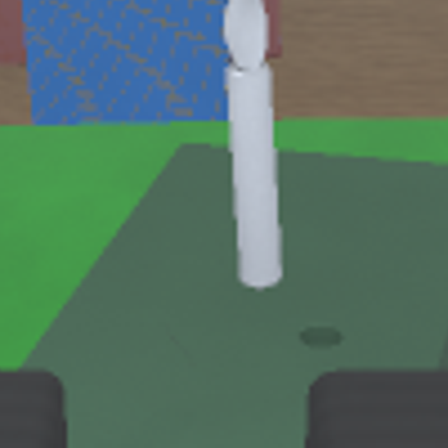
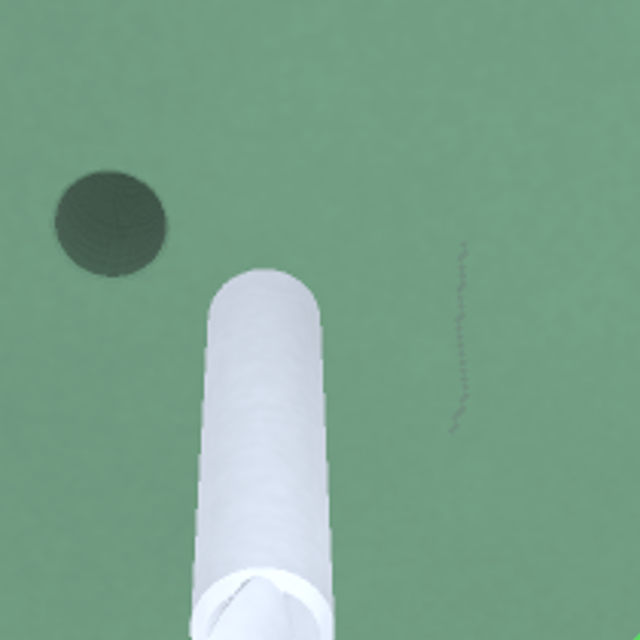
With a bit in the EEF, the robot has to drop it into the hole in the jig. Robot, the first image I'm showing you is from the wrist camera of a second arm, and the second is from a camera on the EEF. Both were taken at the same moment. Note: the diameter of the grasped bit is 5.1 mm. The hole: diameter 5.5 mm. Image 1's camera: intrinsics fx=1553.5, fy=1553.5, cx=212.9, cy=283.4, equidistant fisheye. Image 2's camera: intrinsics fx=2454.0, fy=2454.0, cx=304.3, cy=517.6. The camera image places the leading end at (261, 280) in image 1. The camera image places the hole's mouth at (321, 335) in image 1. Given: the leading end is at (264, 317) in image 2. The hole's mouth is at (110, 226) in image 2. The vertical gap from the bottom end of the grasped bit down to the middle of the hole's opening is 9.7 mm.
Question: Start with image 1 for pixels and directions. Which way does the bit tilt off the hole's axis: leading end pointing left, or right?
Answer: right
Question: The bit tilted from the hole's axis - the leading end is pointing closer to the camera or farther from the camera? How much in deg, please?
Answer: 0°
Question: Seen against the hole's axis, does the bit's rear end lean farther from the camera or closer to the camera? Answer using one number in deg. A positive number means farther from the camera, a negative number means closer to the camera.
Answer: 0
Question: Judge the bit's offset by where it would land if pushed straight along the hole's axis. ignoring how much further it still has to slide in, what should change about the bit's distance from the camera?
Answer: make it farther
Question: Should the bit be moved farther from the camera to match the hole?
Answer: Yes
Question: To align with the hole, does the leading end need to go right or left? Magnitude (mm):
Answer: right, 7 mm
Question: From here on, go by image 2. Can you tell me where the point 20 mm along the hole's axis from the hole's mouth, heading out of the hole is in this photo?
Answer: (70, 394)
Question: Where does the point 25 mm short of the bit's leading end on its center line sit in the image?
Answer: (262, 588)
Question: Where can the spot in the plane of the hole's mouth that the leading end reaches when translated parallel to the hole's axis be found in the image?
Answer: (269, 241)
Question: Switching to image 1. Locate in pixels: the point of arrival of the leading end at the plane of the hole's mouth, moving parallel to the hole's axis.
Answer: (263, 346)
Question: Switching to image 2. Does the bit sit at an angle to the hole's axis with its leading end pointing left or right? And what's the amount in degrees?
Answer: left, 2°
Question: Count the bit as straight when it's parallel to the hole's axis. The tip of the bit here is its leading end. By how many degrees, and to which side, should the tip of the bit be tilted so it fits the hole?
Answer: 2° to the right
